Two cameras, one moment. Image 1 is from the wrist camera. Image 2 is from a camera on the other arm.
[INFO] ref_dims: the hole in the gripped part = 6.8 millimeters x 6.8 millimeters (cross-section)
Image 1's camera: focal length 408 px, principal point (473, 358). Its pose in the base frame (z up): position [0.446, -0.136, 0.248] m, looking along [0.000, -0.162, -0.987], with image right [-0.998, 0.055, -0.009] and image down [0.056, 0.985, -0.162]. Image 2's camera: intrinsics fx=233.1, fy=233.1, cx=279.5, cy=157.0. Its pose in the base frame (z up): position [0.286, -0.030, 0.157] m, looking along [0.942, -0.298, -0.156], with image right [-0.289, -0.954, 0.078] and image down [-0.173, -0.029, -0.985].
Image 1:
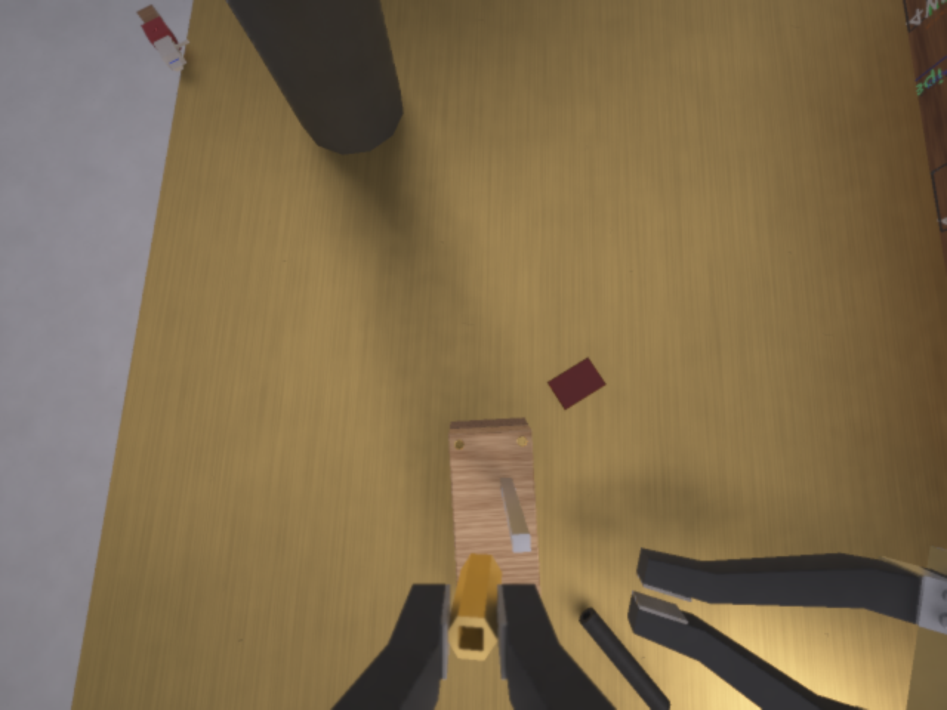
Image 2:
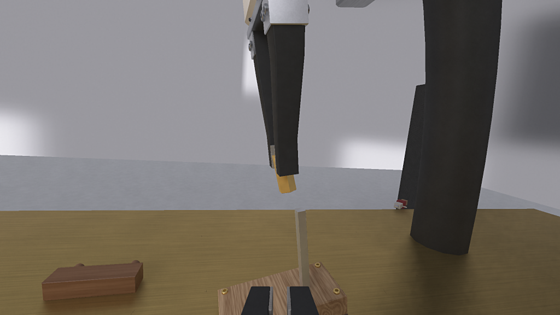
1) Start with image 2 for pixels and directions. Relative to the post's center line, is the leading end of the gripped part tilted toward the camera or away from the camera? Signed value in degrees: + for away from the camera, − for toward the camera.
-4.7
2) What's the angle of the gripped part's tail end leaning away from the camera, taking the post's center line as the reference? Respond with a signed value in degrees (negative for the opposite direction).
4.7
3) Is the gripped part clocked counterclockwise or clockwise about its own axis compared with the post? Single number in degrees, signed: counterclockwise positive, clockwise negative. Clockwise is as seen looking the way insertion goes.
-3.2
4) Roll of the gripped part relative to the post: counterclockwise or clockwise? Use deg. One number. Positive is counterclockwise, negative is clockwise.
-3.2
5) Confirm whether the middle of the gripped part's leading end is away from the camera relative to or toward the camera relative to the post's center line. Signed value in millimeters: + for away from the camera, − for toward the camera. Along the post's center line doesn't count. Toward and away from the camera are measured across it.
12.7
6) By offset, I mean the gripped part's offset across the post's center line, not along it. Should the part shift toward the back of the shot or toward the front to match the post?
Toward the front
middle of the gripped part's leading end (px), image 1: (481, 570)
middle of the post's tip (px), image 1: (521, 543)
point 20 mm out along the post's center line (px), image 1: (529, 572)
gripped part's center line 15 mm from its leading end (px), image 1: (476, 602)
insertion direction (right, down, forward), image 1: [0.00, 0.00, 1.00]
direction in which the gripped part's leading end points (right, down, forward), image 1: [0.11, -0.10, 0.99]
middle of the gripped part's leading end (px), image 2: (287, 190)
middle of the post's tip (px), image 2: (300, 209)
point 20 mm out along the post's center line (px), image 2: (298, 183)
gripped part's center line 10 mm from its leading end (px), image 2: (285, 178)
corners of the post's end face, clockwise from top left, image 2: (294, 208), (302, 207), (305, 210), (297, 212)
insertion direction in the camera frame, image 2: [0.08, 0.98, 0.20]
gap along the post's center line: 10.3 mm
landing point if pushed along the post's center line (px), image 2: (288, 203)
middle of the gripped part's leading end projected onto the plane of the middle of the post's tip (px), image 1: (480, 555)
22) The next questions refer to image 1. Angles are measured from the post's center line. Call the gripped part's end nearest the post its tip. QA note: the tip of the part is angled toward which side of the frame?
Right
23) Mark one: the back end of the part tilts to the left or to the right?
left
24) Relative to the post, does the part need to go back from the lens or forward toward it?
Forward toward the lens, 2.2 mm.
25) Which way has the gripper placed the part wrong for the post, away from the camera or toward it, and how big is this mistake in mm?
Away from the camera, 2.2 mm.
